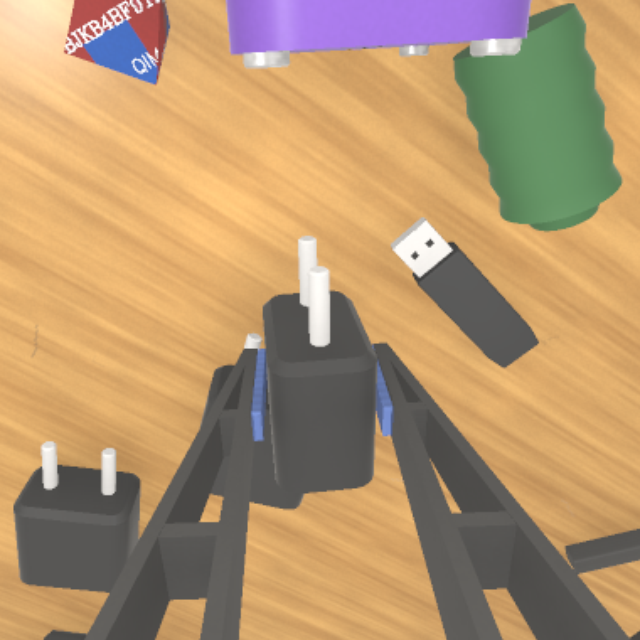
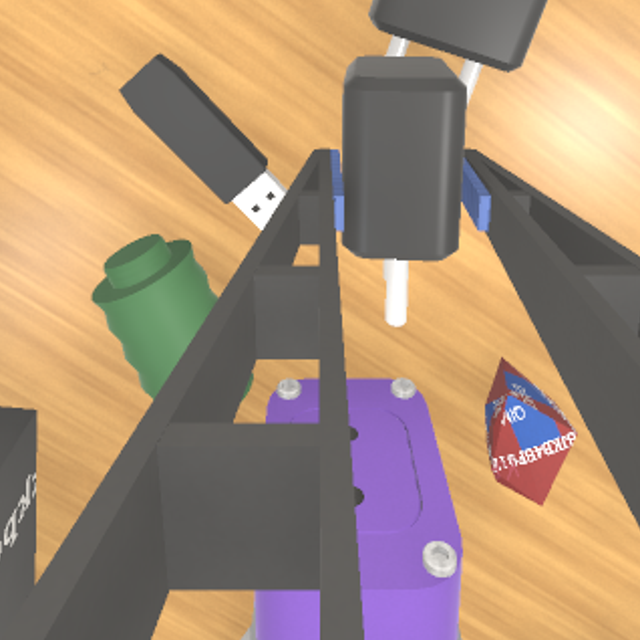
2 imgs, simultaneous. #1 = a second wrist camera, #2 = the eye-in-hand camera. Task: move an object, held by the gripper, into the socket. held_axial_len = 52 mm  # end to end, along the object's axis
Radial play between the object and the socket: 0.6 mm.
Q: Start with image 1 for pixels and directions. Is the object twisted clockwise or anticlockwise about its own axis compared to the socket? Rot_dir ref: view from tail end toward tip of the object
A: clockwise

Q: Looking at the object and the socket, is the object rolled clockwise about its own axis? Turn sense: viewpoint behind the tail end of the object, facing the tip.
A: yes

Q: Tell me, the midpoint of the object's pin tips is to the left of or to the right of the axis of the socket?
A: left

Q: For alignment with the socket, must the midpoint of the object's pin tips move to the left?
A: no

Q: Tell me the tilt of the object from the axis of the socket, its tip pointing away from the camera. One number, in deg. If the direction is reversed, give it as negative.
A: -1

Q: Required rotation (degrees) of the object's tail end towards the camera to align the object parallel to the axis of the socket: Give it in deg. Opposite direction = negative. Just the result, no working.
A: +1

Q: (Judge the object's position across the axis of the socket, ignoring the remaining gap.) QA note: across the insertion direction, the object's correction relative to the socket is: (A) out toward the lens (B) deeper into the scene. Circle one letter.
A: A
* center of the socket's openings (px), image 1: (361, 48)
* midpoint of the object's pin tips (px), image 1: (312, 252)
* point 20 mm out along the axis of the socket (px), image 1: (360, 160)
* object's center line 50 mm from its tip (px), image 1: (317, 435)
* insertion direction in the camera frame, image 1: [-0.05, -0.92, -0.40]
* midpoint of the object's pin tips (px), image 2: (394, 299)
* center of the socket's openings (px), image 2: (349, 462)
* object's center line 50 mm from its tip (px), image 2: (401, 77)
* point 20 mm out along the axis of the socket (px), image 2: (349, 387)
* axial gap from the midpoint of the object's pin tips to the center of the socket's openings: 4.0 cm
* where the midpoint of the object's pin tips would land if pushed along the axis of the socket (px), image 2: (389, 452)
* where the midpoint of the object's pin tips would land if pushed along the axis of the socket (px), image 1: (306, 51)
